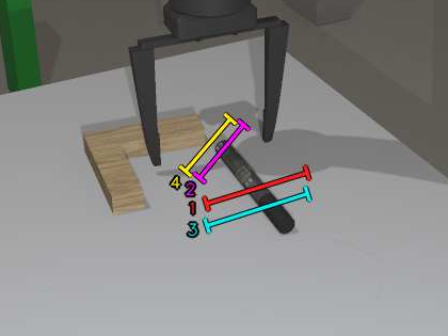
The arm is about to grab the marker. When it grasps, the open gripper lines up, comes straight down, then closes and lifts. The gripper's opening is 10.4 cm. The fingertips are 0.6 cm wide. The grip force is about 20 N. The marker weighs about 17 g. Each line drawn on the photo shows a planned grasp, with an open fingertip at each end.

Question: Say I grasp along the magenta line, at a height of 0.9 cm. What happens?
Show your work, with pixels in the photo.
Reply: Open fingertips: [199, 177] and [243, 124]
Way in: clear.
The fingers overlap it by 0.7 cm from their tips.
They meet a corner or a slope.
That's too steep for friction to hold.
Answer: It slips out as the fingers close.
